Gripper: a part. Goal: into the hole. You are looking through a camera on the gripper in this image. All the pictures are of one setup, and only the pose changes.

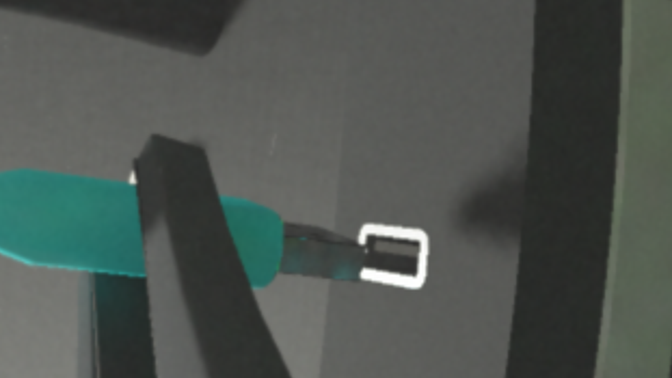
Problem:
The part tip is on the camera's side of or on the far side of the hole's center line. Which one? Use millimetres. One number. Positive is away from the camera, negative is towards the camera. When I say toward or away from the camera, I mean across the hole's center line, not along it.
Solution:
-4.8
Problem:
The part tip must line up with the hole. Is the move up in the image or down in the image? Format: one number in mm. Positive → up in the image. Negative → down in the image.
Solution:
0.2
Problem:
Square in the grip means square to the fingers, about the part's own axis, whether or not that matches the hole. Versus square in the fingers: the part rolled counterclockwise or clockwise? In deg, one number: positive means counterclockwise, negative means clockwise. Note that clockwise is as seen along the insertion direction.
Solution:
30
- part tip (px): [339, 253]
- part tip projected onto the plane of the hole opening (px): [413, 258]

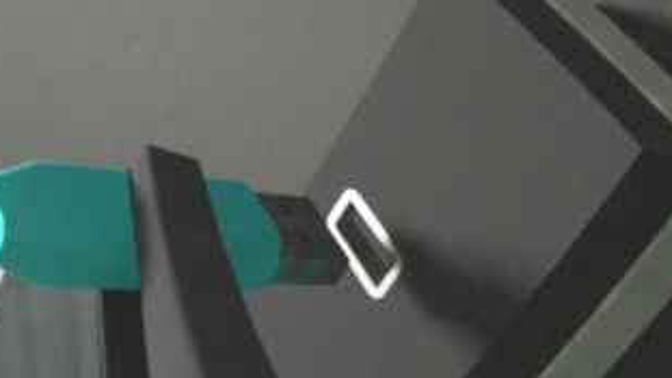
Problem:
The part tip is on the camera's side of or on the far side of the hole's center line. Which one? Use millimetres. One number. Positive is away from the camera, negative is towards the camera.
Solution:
0.0
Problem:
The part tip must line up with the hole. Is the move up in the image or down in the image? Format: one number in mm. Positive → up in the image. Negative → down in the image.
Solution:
0.0
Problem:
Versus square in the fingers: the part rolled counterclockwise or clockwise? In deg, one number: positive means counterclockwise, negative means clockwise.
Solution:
0
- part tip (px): [322, 240]
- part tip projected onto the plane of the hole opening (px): [363, 243]

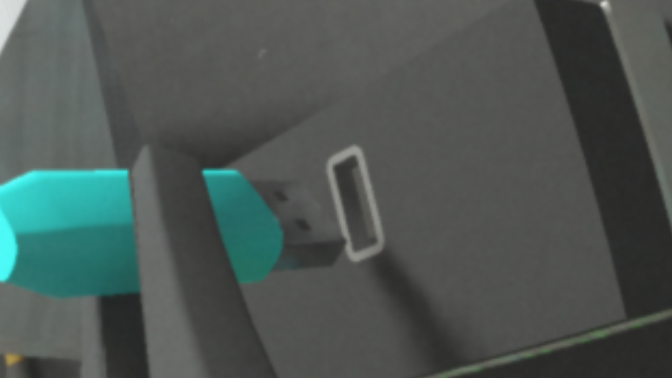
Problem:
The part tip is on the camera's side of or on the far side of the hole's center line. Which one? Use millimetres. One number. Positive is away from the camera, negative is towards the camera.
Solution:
-0.8
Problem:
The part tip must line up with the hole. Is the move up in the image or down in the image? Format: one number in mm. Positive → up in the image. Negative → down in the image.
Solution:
2.2
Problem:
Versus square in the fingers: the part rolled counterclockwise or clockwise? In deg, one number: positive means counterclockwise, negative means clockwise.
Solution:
0
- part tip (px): [315, 222]
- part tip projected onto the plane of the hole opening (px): [360, 219]

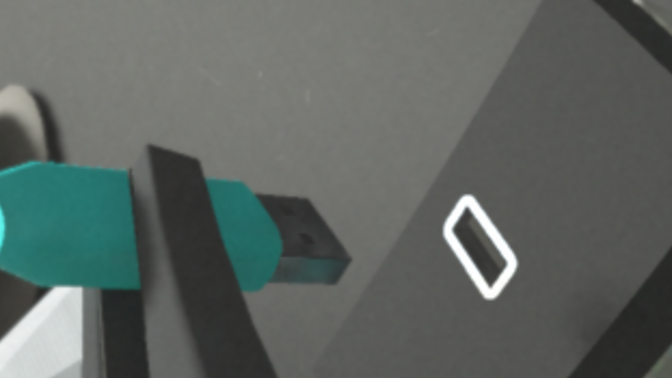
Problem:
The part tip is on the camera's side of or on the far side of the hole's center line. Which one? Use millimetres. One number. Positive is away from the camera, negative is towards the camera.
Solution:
3.8
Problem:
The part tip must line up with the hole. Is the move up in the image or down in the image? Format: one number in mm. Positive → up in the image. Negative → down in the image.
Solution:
1.9
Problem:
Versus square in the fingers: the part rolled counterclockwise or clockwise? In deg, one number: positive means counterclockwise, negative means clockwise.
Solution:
2
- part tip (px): [322, 240]
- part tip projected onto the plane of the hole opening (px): [458, 257]

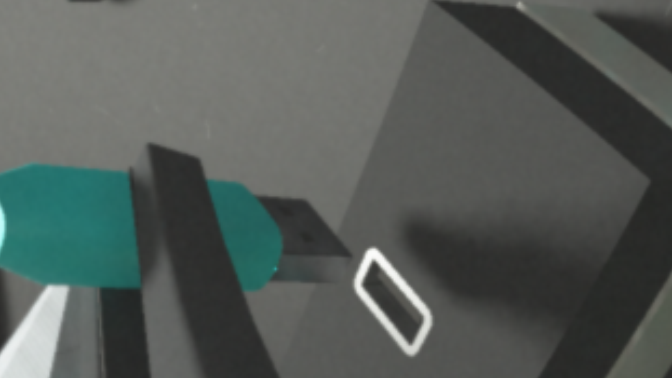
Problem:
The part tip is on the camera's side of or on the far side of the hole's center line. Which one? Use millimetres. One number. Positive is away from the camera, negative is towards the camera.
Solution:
2.1
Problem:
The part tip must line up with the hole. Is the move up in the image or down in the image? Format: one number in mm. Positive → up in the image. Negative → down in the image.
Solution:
-8.8
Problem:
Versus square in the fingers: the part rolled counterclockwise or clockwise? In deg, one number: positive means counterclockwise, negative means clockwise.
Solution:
5
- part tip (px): [322, 240]
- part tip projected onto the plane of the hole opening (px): [373, 235]

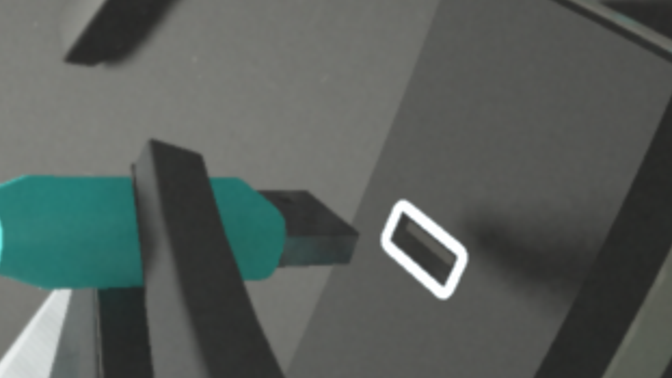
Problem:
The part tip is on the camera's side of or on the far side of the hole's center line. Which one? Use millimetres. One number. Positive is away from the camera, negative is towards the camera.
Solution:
4.3
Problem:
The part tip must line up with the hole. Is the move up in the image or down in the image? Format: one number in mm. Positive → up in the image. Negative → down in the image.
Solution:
-2.0
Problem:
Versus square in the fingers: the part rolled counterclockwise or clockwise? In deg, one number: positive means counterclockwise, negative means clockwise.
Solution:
15
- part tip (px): [328, 226]
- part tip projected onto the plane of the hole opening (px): [401, 231]

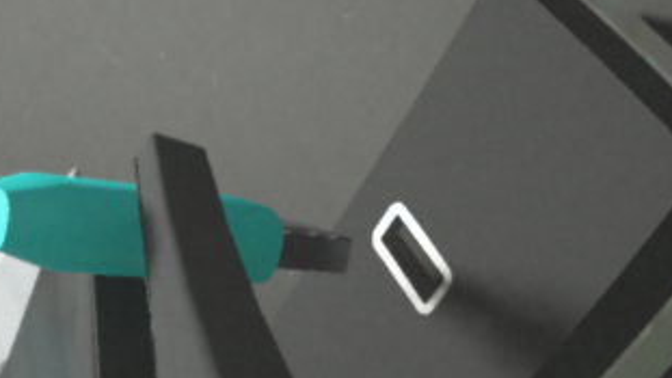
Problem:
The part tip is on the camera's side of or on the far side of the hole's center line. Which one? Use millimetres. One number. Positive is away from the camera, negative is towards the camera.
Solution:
6.2
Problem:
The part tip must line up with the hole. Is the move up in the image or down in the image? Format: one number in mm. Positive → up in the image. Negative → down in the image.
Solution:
-0.8
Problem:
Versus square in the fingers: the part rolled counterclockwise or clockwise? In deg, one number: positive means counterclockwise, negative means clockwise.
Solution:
31
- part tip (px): [319, 245]
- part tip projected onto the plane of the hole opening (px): [378, 249]

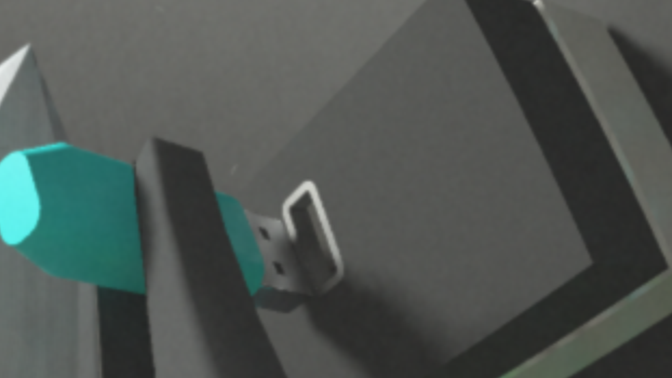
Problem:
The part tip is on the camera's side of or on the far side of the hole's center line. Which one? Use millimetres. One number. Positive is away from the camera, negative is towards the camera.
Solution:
3.2
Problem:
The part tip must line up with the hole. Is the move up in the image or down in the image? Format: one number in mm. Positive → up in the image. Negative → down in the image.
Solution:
3.8
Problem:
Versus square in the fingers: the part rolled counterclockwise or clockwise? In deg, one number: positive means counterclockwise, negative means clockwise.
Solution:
-13
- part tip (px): [285, 267]
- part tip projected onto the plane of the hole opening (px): [295, 267]
